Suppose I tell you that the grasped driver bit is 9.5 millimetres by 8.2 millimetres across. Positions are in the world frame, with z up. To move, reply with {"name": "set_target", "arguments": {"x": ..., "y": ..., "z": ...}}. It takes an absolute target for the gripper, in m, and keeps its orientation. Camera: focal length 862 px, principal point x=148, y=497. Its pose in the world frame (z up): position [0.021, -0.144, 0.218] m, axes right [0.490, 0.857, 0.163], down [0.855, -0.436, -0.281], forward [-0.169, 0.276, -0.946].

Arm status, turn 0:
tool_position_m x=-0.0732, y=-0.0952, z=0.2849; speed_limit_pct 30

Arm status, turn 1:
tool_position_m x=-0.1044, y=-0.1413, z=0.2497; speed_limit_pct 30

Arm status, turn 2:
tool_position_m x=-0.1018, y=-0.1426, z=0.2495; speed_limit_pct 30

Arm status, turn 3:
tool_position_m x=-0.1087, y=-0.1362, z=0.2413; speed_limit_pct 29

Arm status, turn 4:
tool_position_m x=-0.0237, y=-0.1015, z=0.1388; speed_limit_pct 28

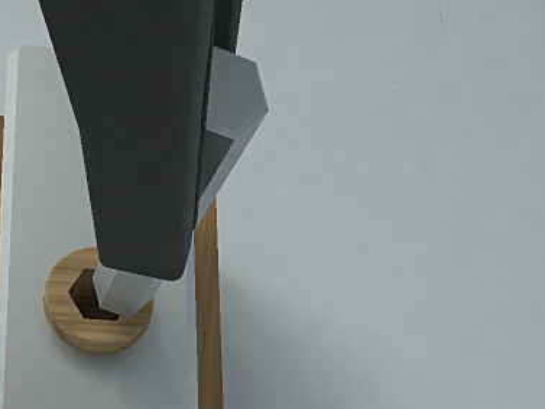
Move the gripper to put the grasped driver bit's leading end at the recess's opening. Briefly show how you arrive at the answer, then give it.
Now at x=-0.0237, y=-0.1015, z=0.1388
Move by x=-0.0015, y=-0.0026, z=-0.0021
x: -0.0237 - 0.0015 = -0.0252
y: -0.1015 - 0.0026 = -0.1041
z: 0.1388 - 0.0021 = 0.1367
Answer: {"name": "set_target", "arguments": {"x": -0.0252, "y": -0.1041, "z": 0.1367}}
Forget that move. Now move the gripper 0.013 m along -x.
{"name": "set_target", "arguments": {"x": -0.0367, "y": -0.1015, "z": 0.1388}}
